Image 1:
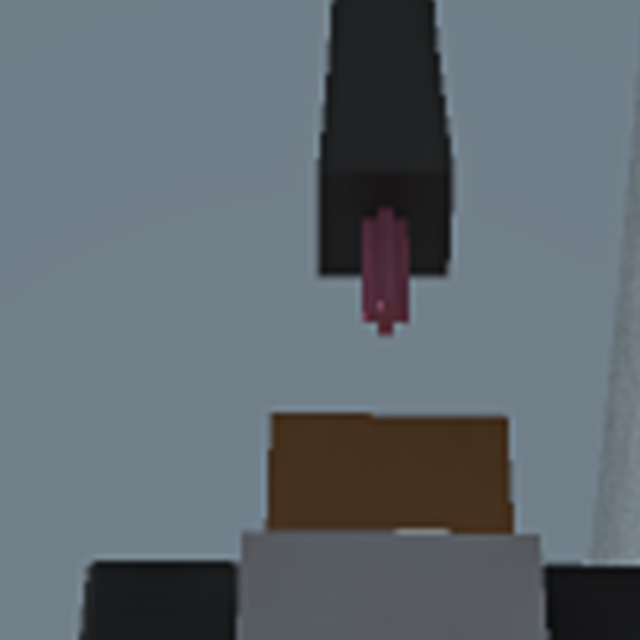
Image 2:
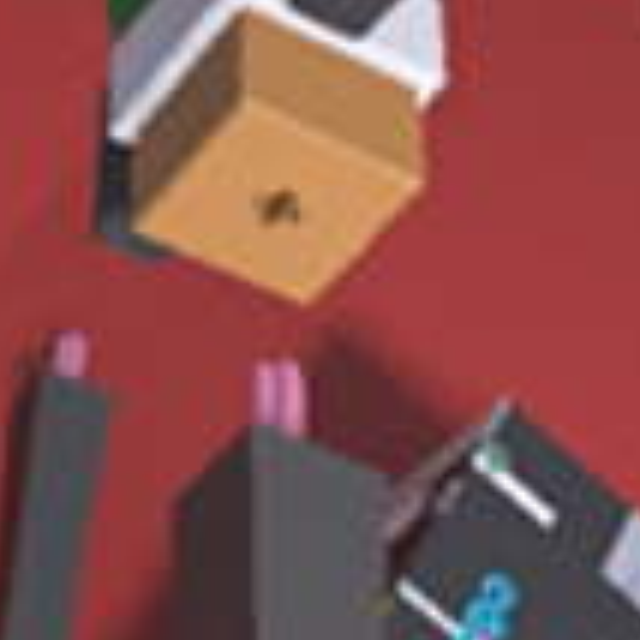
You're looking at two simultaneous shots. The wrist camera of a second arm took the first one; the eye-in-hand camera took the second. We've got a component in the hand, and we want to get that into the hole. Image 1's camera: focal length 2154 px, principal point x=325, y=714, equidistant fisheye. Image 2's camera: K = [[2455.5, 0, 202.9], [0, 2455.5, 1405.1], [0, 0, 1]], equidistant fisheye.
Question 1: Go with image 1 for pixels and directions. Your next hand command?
It's lined up and straight, so slide it straight in.
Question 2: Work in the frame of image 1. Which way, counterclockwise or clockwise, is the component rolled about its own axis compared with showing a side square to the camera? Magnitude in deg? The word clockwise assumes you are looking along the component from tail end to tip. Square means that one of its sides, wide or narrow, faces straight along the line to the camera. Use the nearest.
Can't tell exactly from this view: somewhere between 9° clockwise and 26° counterclockwise. A closer look or another angle would help.
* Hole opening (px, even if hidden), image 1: x=386, y=490
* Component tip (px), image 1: x=385, y=318
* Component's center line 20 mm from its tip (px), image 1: x=383, y=156
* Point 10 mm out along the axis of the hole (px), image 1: x=385, y=391
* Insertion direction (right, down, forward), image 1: [-0.01, 0.80, -0.60]
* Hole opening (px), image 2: x=276, y=208
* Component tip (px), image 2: x=276, y=375
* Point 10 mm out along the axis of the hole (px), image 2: x=276, y=298
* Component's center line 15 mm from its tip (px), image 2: x=278, y=532
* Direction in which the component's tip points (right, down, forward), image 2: [0.01, -0.95, 0.33]
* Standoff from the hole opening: 18.0 mm
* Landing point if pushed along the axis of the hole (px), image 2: x=275, y=209
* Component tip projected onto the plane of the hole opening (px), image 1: x=387, y=490
